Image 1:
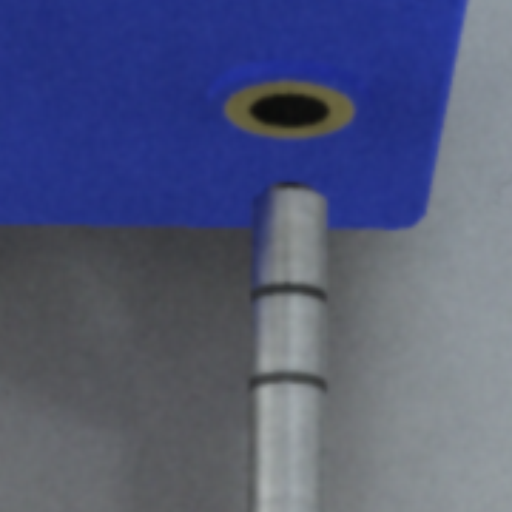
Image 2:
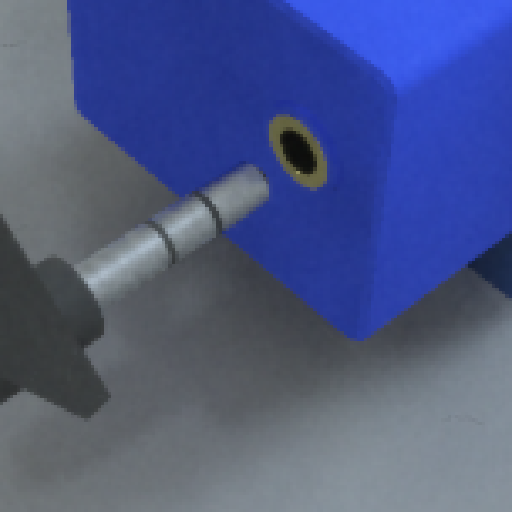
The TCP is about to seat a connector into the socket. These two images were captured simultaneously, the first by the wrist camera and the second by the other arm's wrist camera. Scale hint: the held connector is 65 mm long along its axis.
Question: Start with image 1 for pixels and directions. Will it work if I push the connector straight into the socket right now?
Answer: Yes. It's lined up and straight, so guide it straight in.
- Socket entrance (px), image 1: (289, 110)
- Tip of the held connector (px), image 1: (289, 192)
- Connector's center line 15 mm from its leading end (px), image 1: (288, 365)
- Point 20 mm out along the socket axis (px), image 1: (287, 339)
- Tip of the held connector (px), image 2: (258, 179)
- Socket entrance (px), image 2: (298, 151)
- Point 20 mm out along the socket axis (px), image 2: (181, 226)
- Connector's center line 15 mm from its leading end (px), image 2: (169, 236)
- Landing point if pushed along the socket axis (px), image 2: (298, 153)
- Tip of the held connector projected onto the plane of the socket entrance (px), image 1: (290, 111)
